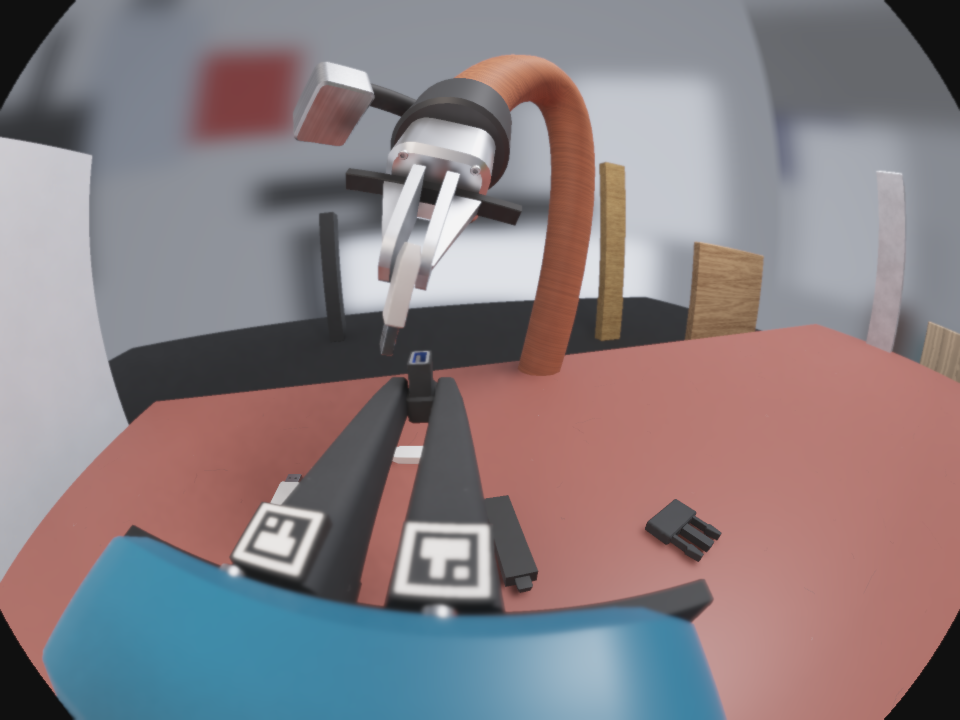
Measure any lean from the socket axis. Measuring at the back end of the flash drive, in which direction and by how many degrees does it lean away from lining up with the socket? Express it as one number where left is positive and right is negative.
-17°

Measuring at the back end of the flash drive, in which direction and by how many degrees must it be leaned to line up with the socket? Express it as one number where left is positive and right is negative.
+17°

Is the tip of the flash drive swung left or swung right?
It's swung left.

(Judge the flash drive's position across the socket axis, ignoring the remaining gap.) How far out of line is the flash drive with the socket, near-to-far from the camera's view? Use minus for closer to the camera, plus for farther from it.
+6.2 mm

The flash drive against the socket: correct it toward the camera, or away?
toward the camera

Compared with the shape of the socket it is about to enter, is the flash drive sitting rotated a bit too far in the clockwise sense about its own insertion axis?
No

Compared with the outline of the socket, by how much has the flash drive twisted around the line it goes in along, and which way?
Anticlockwise, 14°.

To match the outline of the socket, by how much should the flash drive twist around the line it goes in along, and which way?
Clockwise, 14°.

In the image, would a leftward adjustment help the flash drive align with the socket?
No

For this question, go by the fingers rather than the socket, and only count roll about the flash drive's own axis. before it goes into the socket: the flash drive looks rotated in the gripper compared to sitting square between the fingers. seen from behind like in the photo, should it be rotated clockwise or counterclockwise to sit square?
clockwise
